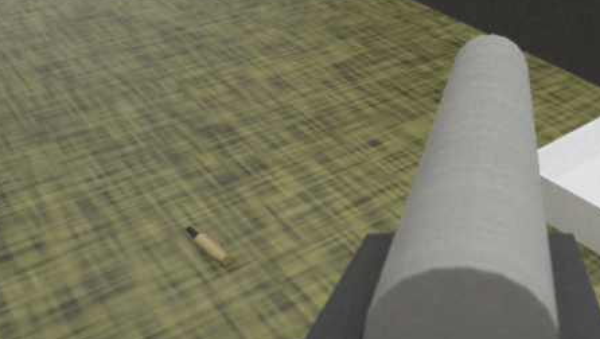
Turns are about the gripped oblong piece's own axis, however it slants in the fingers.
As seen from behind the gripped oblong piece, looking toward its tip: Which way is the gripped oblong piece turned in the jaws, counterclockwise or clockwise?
Clockwise
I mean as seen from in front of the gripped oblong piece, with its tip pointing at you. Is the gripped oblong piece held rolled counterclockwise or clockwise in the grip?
Counterclockwise
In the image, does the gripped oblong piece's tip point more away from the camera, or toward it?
Away
